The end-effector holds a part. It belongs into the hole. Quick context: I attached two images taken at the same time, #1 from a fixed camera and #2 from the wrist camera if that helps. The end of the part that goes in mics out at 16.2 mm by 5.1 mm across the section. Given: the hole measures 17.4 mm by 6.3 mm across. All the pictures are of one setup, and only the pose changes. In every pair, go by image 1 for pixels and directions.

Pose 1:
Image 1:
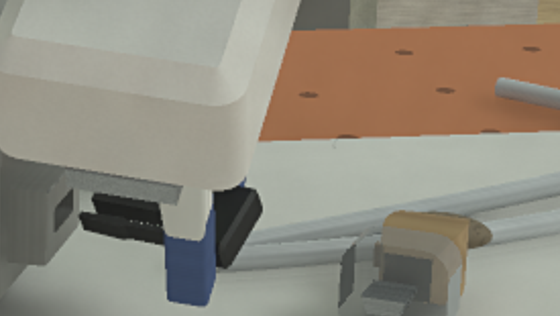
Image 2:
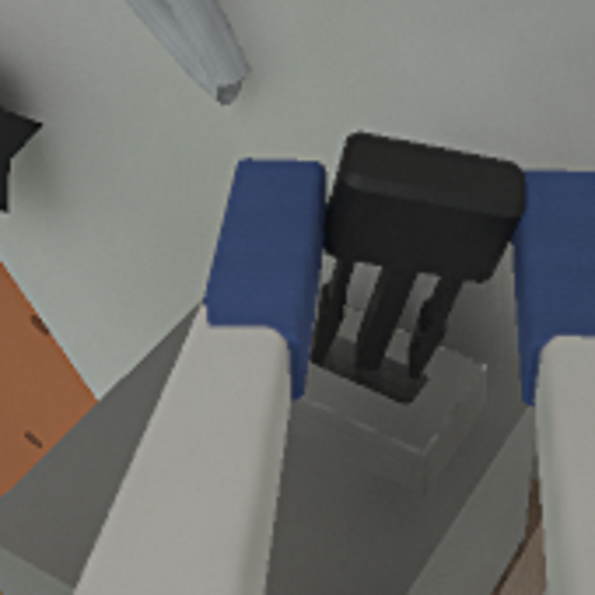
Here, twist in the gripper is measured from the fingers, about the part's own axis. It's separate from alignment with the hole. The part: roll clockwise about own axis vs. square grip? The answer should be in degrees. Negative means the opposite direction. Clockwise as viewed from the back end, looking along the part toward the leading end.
0.8
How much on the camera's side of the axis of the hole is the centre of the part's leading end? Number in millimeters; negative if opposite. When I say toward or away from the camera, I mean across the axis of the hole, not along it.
4
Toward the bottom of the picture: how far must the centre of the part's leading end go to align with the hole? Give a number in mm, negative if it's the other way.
3
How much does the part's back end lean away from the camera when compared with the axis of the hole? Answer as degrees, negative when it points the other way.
-16.5
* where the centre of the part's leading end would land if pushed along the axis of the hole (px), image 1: (61, 197)
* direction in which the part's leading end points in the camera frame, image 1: [-0.88, -0.16, 0.45]

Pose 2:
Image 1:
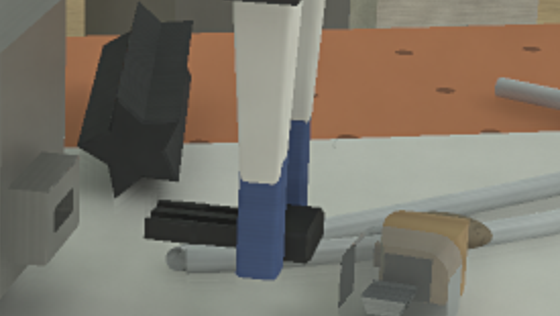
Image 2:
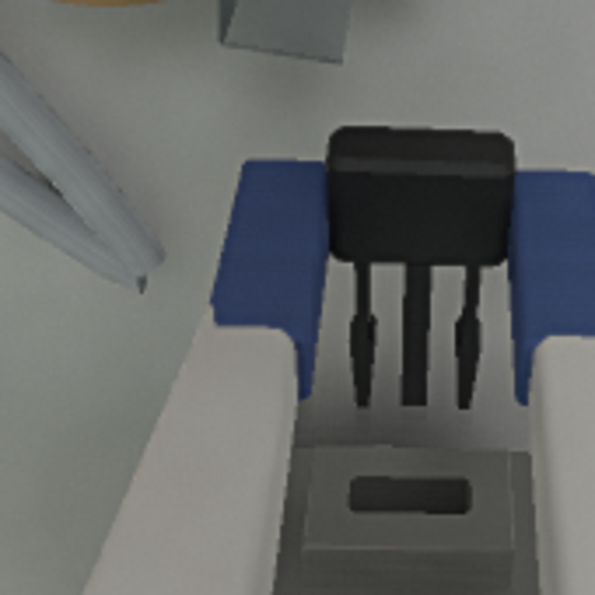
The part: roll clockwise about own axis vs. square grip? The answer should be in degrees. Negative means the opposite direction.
0.0
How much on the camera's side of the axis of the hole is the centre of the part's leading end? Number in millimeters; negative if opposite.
0
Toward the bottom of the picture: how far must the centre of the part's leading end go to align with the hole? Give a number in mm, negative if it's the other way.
0
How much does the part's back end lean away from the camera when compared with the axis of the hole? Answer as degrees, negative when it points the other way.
0.0
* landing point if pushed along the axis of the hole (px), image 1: (63, 210)
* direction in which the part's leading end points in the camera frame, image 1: [-0.98, -0.10, 0.18]
